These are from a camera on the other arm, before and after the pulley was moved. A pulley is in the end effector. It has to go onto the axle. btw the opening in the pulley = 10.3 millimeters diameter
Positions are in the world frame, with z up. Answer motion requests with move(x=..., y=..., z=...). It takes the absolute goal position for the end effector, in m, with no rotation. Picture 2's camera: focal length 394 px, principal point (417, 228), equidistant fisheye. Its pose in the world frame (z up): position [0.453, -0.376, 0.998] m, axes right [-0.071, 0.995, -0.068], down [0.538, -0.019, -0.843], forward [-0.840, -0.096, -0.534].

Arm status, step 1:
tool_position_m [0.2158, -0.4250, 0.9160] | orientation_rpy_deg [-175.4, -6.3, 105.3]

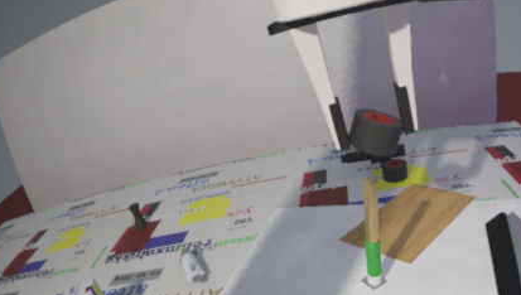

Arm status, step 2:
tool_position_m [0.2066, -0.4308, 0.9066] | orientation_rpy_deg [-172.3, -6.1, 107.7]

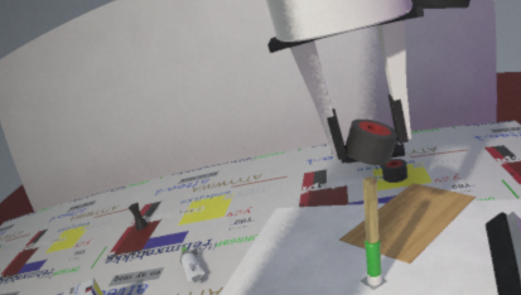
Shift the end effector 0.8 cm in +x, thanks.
move(x=0.2146, y=-0.4308, z=0.9066)

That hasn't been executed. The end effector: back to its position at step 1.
move(x=0.2158, y=-0.4250, z=0.9160)
